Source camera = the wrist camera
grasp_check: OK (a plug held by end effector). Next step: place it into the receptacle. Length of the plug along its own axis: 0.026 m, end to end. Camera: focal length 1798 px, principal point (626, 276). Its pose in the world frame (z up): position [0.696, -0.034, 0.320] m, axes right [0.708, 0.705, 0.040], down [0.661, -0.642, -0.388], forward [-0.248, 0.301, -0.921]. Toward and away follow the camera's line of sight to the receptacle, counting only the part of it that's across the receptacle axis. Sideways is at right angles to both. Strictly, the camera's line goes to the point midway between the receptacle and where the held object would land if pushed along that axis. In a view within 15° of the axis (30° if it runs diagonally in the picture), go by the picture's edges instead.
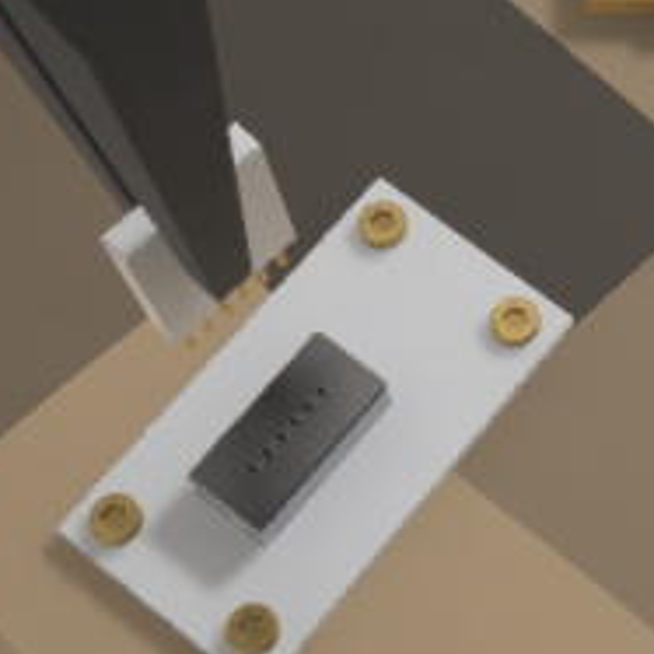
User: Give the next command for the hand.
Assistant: Swing the plug's upper end 2° nearer to the camera, pivoting on its tip. Twist it 6° anticlockwise, as seen from its upper end. Move the plug 0.7 mm nearer to the camera. Then guide it straight in.
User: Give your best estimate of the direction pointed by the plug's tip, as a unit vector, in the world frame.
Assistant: [0.04, 0.01, -1.00]
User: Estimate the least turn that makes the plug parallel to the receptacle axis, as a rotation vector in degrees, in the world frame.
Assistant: [-1, 2, 0]
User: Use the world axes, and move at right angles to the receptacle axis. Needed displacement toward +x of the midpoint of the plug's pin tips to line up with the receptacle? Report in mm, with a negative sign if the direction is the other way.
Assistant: 0.6
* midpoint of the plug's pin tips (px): (237, 303)
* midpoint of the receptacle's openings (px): (288, 429)
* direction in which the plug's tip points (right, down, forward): [0.00, 0.41, 0.91]
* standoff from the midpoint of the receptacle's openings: 39.8 mm
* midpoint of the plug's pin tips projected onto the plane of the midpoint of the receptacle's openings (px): (288, 423)
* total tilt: 3°
